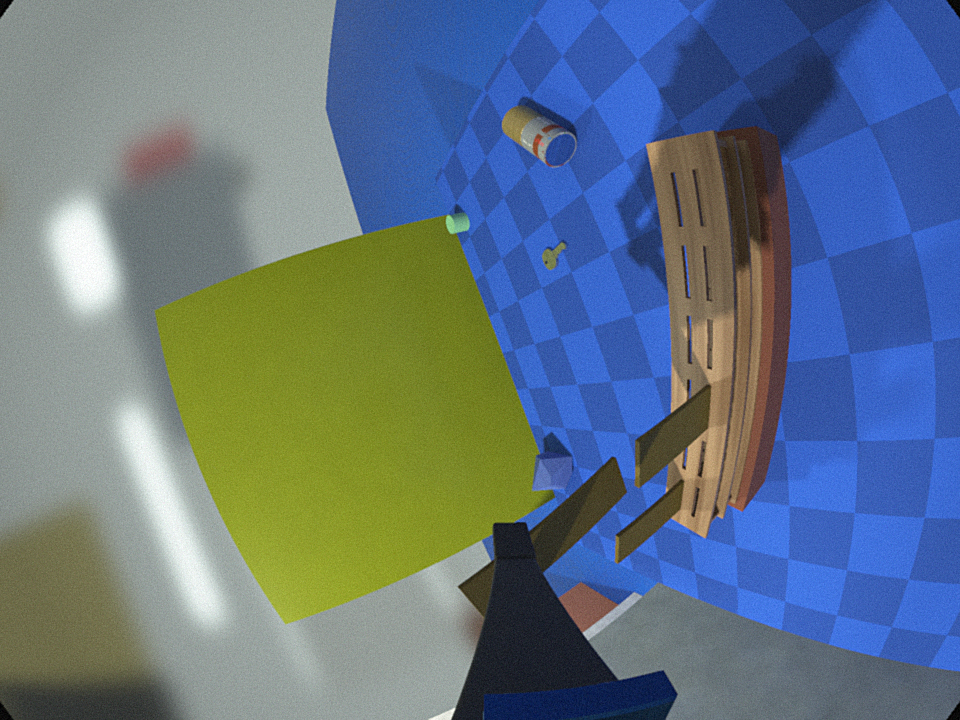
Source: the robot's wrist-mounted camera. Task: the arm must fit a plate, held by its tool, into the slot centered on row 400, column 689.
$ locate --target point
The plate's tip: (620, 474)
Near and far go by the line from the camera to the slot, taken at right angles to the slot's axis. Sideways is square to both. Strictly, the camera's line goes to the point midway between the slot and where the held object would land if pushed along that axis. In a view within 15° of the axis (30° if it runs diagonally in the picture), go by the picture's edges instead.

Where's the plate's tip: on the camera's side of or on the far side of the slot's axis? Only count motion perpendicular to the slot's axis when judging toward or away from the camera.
far side
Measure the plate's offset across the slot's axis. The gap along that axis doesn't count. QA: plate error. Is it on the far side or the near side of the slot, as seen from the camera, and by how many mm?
Far side, 26.9 mm
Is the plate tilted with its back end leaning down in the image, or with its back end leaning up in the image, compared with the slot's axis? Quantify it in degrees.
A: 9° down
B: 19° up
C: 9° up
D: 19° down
A
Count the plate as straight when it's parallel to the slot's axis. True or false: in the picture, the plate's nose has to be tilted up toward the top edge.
False
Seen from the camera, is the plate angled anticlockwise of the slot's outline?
Yes
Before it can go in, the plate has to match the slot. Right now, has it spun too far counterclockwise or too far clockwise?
counterclockwise
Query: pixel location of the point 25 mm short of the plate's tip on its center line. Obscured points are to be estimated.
(586, 508)
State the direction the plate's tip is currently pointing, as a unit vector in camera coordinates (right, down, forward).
[0.78, -0.48, 0.39]
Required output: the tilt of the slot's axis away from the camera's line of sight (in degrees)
42°
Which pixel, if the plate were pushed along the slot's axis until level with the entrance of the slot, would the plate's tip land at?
(670, 436)
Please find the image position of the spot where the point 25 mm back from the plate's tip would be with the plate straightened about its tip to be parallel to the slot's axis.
(582, 501)
